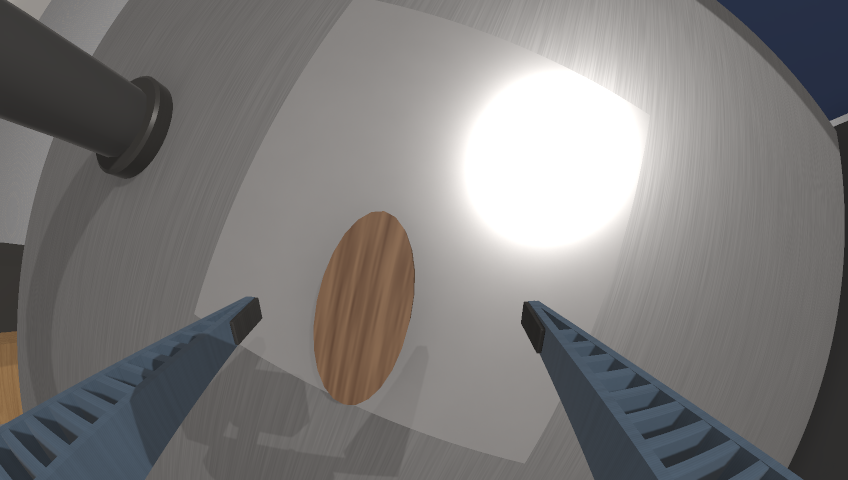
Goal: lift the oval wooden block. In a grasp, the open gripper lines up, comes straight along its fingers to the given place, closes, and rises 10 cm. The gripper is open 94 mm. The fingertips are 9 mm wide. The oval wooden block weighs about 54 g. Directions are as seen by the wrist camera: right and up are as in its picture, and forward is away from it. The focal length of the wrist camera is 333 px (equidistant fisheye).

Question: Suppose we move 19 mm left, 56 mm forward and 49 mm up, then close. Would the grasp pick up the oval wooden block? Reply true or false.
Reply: false

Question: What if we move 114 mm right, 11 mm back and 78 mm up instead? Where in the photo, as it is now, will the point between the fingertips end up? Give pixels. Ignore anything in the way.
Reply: (676, 107)

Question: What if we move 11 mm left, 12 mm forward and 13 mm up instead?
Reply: (360, 272)
